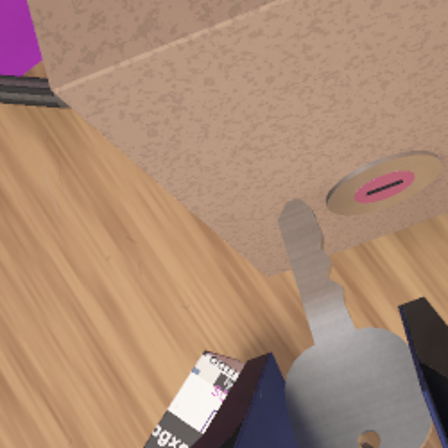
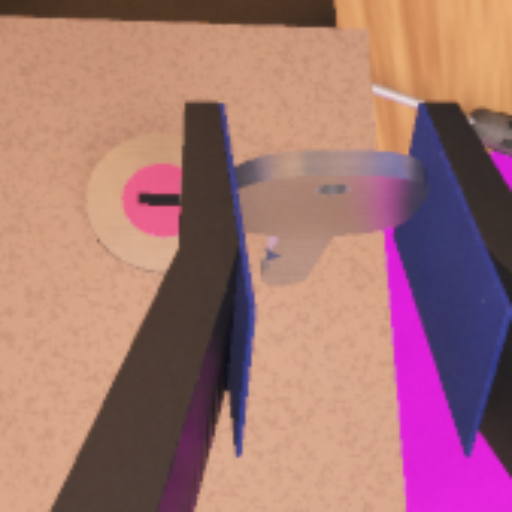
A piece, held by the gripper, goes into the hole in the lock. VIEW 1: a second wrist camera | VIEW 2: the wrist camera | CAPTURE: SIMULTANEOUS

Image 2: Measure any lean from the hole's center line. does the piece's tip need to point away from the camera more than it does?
no
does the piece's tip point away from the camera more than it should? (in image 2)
yes
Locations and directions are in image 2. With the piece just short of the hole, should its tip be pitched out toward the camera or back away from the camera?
Out toward the camera
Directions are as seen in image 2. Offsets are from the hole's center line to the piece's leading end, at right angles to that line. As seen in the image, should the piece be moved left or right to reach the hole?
Left
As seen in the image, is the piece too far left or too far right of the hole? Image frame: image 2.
Too far right
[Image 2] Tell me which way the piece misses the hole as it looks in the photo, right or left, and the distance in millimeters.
Right, 21 millimeters
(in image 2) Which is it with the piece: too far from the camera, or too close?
Too close to the camera, 11 mm.
